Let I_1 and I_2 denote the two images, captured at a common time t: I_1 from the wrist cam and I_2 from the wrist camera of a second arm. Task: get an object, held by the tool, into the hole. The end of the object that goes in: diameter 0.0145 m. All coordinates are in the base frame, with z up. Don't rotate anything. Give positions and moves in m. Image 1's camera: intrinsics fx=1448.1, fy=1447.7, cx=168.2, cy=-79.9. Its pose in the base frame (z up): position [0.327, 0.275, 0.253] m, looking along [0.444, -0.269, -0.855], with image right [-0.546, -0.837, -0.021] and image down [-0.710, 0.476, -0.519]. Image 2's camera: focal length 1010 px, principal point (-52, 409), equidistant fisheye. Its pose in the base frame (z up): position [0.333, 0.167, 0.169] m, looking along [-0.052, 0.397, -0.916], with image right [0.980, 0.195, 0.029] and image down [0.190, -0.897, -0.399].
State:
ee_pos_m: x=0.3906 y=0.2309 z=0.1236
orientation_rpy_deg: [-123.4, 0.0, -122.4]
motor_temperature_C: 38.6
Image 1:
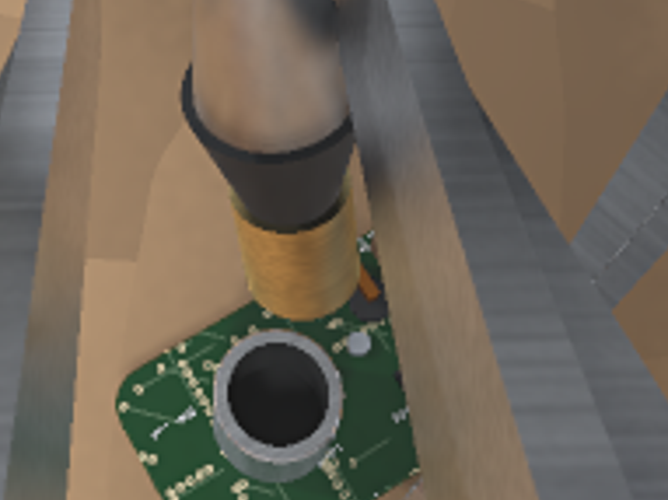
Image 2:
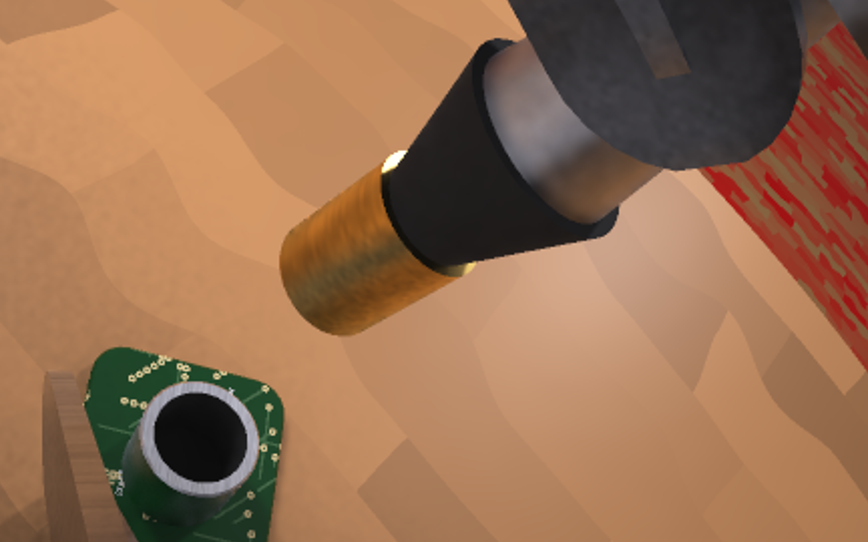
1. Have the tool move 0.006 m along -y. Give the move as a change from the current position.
x=0.0000 y=-0.0060 z=0.0000

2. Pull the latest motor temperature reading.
38.6 C

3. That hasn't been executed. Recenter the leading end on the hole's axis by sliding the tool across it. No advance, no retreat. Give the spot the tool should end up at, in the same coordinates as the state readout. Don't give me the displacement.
x=0.3891 y=0.2329 z=0.1236
